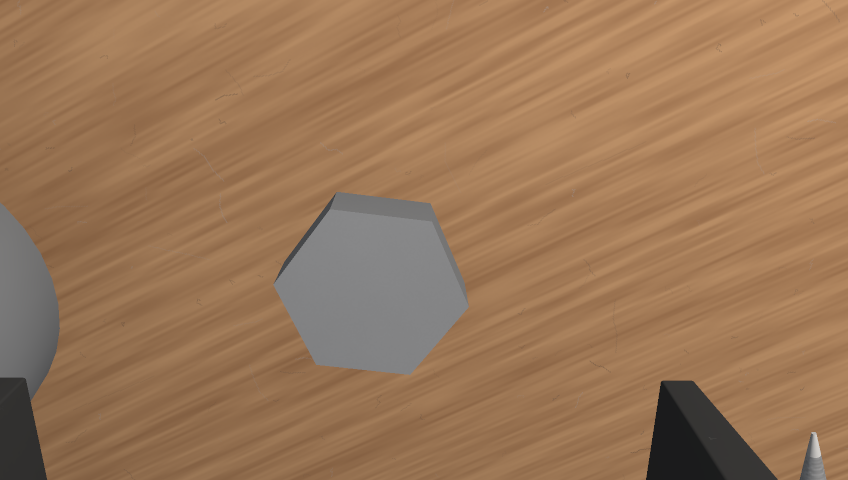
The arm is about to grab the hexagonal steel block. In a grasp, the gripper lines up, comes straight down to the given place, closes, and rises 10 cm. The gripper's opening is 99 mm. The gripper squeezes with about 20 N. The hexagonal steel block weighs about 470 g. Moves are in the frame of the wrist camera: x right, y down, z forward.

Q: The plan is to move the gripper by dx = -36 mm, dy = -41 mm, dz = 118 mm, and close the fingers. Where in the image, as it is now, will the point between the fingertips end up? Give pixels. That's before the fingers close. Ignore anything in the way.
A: (279, 213)

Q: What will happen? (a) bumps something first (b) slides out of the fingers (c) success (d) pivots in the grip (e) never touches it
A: a
